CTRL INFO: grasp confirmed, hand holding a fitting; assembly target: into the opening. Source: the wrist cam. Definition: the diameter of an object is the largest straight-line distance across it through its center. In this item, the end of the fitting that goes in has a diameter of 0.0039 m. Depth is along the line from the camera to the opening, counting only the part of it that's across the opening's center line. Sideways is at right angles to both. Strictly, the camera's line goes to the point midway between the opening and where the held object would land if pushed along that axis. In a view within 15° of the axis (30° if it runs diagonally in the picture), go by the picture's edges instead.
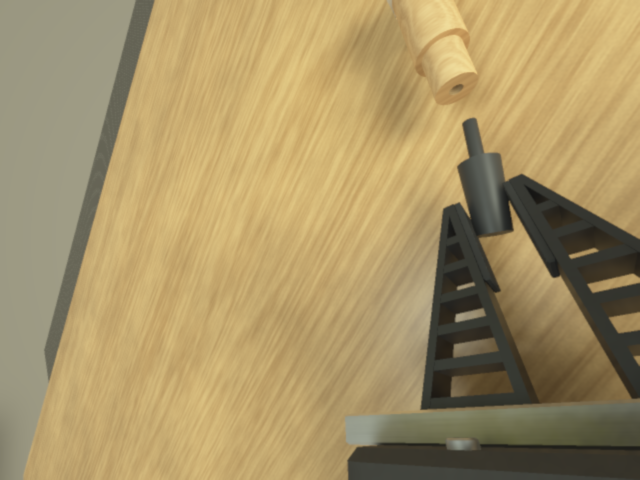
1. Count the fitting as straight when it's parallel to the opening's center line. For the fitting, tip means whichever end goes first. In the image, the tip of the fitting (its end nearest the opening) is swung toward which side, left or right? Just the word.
right
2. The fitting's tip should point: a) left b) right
a
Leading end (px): (469, 121)
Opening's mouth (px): (456, 89)
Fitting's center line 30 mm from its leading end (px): (491, 222)
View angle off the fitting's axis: 63 degrees
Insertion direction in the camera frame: [-0.20, -0.94, 0.26]
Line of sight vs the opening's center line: 57 degrees
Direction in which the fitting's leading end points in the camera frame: [-0.10, -0.98, 0.18]
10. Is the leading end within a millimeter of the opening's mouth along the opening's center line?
No
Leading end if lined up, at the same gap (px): (469, 121)
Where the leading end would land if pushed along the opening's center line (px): (456, 89)
